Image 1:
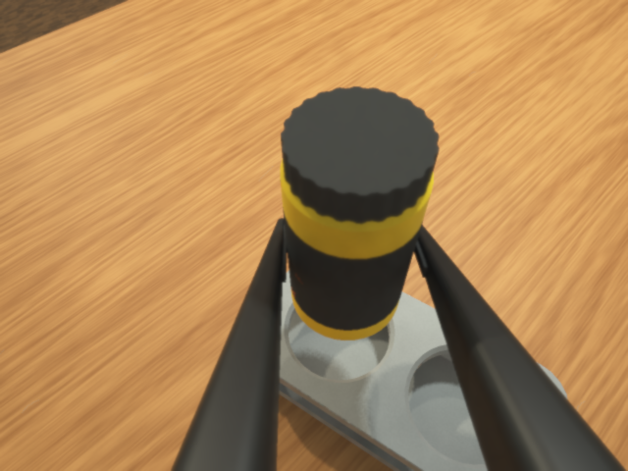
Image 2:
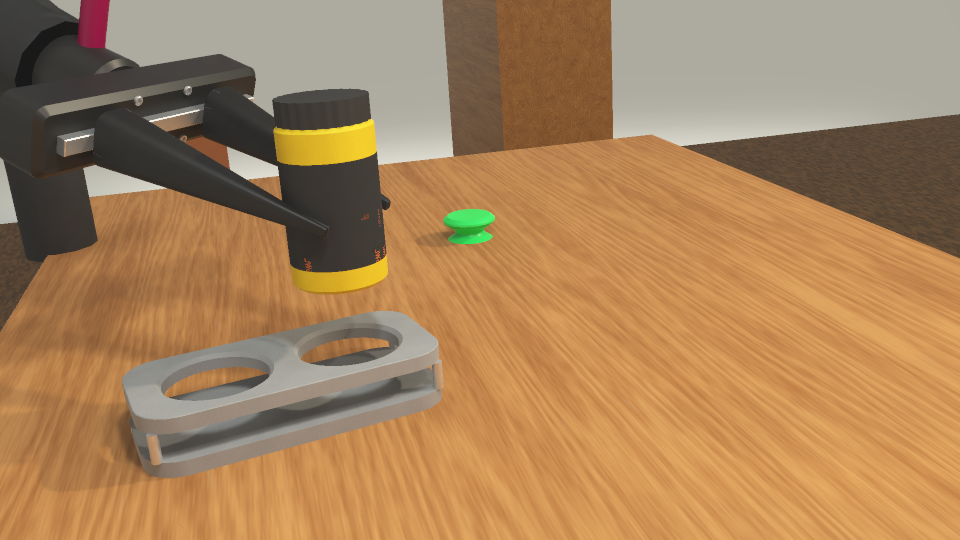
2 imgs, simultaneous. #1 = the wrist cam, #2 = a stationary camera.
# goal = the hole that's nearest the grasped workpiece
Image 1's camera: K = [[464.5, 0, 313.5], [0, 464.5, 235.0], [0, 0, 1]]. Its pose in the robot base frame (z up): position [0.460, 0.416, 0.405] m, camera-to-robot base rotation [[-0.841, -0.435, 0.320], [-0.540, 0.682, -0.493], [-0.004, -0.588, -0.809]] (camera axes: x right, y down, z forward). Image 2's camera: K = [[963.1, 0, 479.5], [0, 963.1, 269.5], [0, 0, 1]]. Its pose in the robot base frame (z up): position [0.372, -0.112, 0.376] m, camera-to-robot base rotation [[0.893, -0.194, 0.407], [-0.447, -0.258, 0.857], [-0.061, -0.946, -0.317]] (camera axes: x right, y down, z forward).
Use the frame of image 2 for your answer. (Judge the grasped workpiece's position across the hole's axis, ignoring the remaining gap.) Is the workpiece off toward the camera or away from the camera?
toward the camera
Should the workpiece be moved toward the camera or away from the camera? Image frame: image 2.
away from the camera
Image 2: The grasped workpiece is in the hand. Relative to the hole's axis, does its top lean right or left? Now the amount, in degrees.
0 deg
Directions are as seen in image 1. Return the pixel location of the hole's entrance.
[339, 327]
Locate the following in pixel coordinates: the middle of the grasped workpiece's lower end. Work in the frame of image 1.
[344, 292]
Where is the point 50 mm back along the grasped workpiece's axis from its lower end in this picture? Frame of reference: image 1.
[351, 222]
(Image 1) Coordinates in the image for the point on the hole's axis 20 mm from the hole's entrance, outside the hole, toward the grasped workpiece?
[340, 309]
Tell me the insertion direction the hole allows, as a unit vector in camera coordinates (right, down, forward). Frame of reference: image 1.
[0.00, 0.59, 0.81]
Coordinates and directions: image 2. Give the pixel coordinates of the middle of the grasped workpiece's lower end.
[340, 279]
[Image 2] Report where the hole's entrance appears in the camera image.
[348, 343]
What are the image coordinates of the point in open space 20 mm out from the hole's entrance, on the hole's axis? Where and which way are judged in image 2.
[344, 306]
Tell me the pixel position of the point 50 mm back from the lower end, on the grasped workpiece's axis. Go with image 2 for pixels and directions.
[330, 180]
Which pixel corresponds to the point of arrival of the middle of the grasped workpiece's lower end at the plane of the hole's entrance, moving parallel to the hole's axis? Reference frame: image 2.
[348, 344]
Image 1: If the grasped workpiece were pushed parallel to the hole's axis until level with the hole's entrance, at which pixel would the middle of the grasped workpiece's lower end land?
[341, 326]
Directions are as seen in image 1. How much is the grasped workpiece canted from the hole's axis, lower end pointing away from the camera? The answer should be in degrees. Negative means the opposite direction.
0
